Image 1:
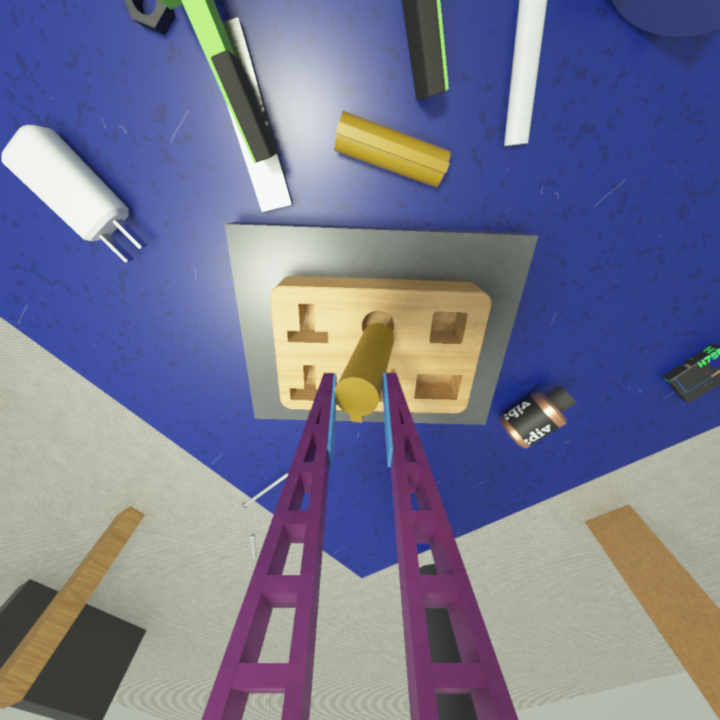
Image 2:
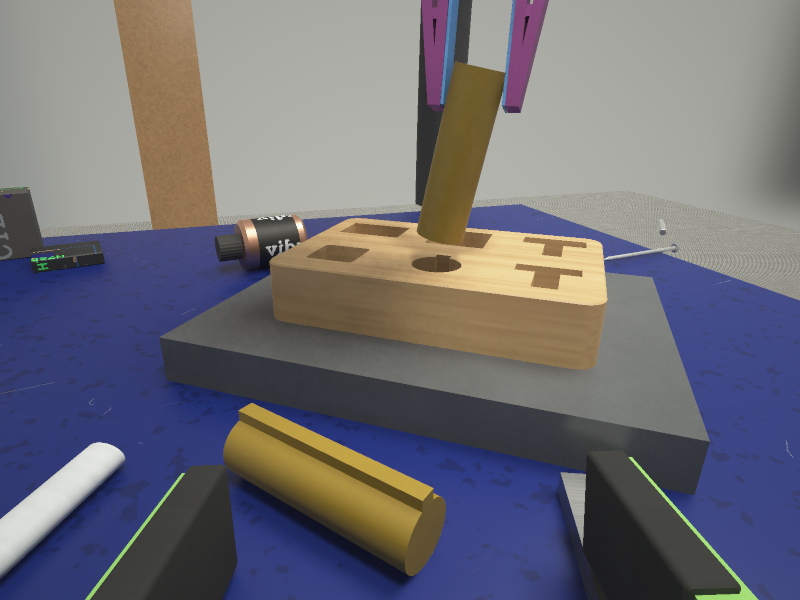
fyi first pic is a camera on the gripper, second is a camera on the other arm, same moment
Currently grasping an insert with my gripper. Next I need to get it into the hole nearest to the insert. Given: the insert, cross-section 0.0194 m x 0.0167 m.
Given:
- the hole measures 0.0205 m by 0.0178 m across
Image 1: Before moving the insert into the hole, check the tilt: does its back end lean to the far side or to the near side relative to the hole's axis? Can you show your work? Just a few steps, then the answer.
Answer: Tip at (378,338)
50 mm back along its center line: (358,390)
If it were straight, that would be at (385,393)
The difference has a component of 4.7 px to the near side
At about 2.23 px/mm, that's 4.7 / 2.23 = 2.1 mm
Its back end leans asin(2.1 / 50) = 2° that way, so its tip points to the far side
So: near side

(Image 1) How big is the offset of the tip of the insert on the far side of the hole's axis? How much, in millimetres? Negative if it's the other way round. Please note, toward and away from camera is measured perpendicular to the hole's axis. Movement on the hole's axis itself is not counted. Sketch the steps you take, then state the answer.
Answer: Image 1: tip at (378,338), hole at (377,326)
Image 2: tip at (439,235), hole at (436,264)
Let g be the gap along the axis, d the offset away from image 1's camera, and s the offset to the right in image 1
s ≈ -0.6 mm
In image 1 it looks 6.3 mm out along the axis: 0.38 g + 0.93 d = 6.3
In image 2 it looks 10.2 mm out along the axis: 0.95 g + 0.31 d + 0.02 s = 10.2
Solving: g = 9.9 mm, d = 2.7 mm
So: +2.7

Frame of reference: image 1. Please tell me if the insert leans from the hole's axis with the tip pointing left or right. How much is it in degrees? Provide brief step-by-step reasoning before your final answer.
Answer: Tip at (378,338)
50 mm back along its center line: (358,390)
If it were straight, that would be at (385,393)
The difference has a component of 25.8 px left
At about 2.67 px/mm, that's 25.8 / 2.67 = 9.7 mm
Its back end leans asin(9.7 / 50) = 11° that way, so its tip points right
So: right, 11°
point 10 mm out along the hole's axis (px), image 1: (378,333)
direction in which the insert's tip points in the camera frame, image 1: [0.20, -0.45, 0.87]
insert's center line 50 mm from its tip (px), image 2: (476,84)
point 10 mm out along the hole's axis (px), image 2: (437,236)
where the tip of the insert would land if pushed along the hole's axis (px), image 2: (438,262)
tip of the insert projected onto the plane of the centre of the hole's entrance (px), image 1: (377,330)

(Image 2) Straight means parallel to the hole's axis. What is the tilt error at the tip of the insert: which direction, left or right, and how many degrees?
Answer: Left, 11°

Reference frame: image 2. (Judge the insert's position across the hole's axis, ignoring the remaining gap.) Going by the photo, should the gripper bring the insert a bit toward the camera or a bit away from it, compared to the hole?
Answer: A bit toward the camera, 2.7 mm.

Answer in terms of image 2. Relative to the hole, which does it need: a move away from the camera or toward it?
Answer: toward
